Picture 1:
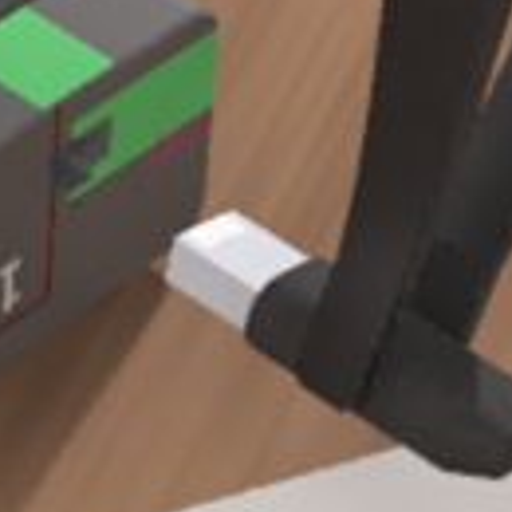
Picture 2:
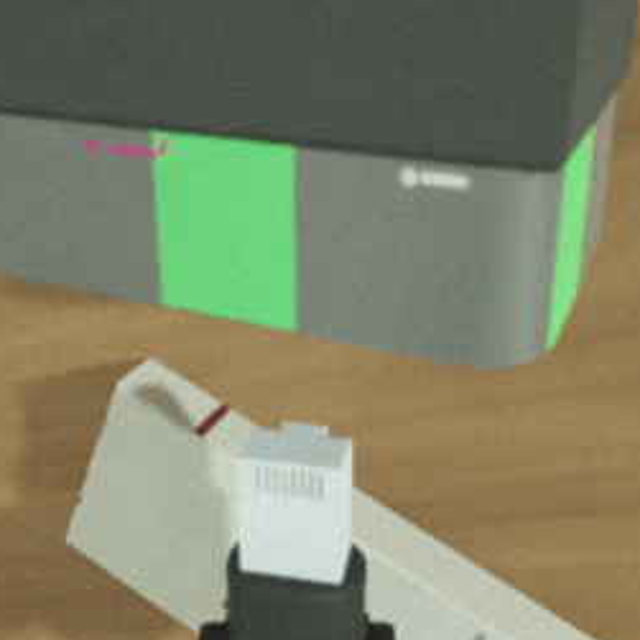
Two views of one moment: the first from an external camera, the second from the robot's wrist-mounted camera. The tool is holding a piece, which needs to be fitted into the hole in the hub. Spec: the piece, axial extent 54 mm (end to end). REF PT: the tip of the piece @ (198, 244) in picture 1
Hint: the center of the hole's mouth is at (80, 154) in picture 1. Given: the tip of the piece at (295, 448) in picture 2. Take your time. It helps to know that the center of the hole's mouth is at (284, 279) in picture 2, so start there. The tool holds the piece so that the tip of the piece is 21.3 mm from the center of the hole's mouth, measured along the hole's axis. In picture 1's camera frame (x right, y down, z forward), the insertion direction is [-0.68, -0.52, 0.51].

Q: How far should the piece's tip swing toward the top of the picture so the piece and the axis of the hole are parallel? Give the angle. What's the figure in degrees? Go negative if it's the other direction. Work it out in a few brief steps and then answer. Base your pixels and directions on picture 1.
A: Tip at (198, 244)
50 mm back along its center line: (494, 434)
If it were straight, that would be at (494, 434)
The difference has a component of 0.0 px toward the top of the picture
At about 8.05 px/mm, that's 0.0 / 8.05 = 0.0 mm
Its tail end leans asin(0.0 / 50) = 0° that way
Final answer: 0
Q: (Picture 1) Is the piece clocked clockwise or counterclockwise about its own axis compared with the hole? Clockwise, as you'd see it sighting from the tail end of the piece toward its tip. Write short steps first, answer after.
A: Across its tip, its midline runs from (191, 272) to (205, 216)
Matched to the hole, that would run from (195, 269) to (200, 219)
So it's rolled about 12° clockwise
Final answer: clockwise
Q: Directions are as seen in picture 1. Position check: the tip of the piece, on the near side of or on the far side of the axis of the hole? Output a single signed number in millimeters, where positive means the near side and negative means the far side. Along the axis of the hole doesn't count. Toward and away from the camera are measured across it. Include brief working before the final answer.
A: Picture 1: tip at (198, 244), hole at (80, 154)
Picture 2: tip at (295, 448), hole at (284, 279)
Let g be the gap along the axis, d the offset away from picture 1's camera, and s the offset downward in picture 1
s ≈ 1.6 mm
In picture 1 it looks 19.3 mm out along the axis: 0.87 g + 0.5 d = 19.3
In picture 2 it looks 1.0 mm across the axis (right is positive): 0.92 d - 0.39 s = 1.0
Solving: g = 21.2 mm, d = 1.8 mm
Final answer: -1.8
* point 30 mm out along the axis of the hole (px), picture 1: (249, 263)
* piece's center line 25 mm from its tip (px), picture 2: (297, 626)
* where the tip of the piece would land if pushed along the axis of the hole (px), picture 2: (294, 271)
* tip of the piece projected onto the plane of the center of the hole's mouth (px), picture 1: (79, 168)
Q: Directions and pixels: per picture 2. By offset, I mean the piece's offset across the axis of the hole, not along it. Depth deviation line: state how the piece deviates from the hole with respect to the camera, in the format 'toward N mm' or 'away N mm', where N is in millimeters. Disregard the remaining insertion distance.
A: away 2.1 mm
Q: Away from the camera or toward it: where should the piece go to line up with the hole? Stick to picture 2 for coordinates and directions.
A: Toward it
